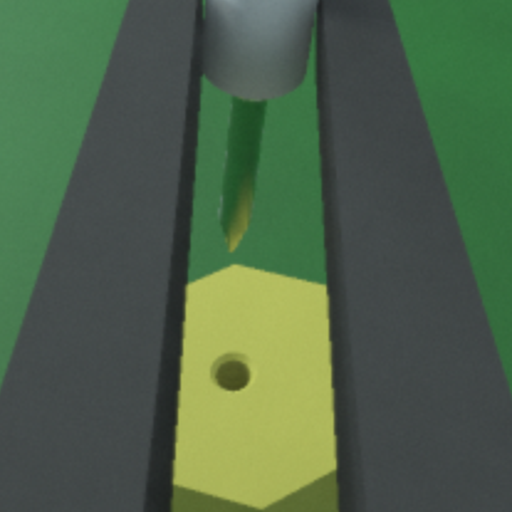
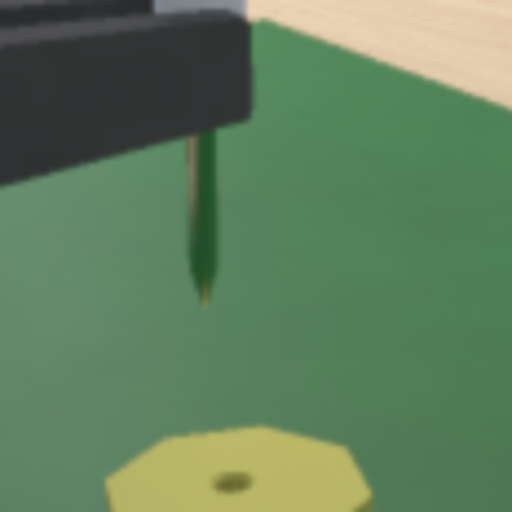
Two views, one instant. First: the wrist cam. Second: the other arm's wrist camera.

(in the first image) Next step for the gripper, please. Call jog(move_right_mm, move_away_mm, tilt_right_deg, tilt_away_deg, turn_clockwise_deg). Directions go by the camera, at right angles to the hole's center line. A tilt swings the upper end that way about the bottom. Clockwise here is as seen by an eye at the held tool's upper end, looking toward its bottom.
jog(0.1, 2.5, -5, 1, 0)
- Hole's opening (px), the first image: [233, 372]
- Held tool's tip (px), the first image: [231, 250]
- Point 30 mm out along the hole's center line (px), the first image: [232, 236]
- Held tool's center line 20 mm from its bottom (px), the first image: [244, 142]
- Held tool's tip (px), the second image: [204, 306]
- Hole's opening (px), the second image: [231, 482]
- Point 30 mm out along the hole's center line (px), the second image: [220, 303]
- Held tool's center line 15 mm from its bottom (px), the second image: [202, 213]
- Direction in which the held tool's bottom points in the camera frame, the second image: [-0.06, 0.91, 0.41]
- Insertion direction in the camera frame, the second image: [-0.02, 0.94, 0.34]
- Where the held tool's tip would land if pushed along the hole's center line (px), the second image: [216, 486]
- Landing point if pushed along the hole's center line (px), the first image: [232, 387]
